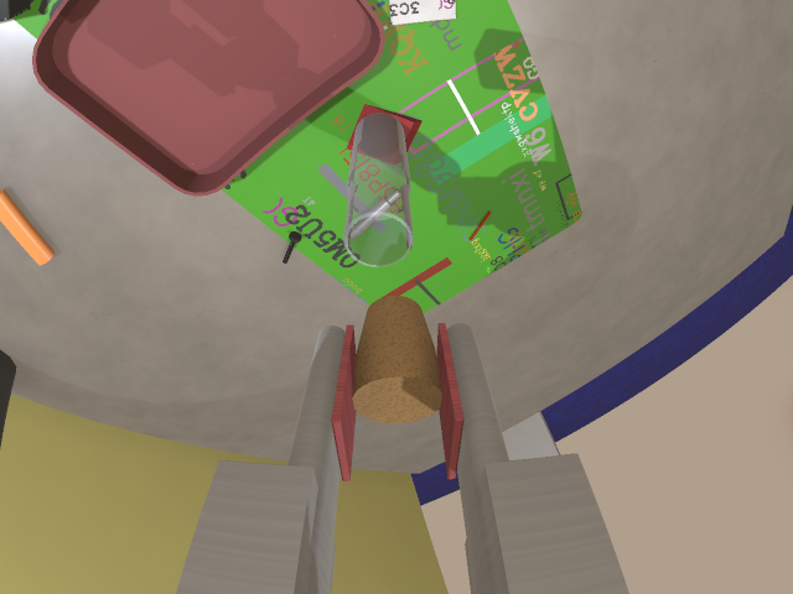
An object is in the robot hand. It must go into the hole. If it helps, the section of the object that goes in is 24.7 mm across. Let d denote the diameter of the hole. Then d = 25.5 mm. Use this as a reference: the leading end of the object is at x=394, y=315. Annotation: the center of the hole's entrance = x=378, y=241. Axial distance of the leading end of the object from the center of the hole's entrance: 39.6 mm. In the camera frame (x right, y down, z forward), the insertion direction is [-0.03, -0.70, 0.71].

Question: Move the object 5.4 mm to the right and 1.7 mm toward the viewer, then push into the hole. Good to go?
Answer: No. That move goes the wrong way. Shift the object 5.4 mm to the left and 1.7 mm toward the viewer. Then push it straight in.
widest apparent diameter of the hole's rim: 62 px
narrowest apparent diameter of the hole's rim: 50 px
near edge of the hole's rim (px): x=377, y=215
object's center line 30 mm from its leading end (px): x=397, y=390
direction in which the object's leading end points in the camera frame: [-0.03, -0.70, 0.71]
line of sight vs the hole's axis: 37 degrees
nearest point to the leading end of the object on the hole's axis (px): x=378, y=312
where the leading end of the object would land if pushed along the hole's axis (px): x=391, y=244
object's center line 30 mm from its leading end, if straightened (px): x=397, y=390
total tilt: 0 degrees
